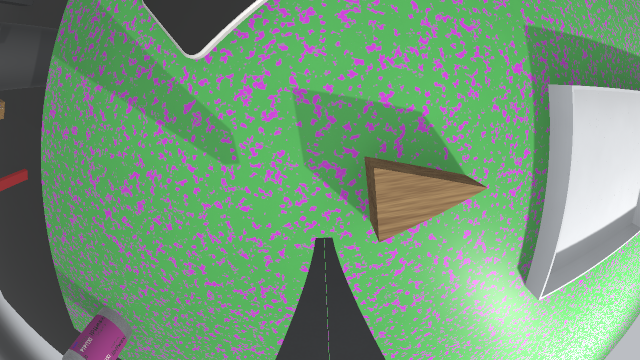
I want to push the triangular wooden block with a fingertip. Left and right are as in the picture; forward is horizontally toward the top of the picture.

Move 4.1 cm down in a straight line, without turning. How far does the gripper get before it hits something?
About 3.6 cm
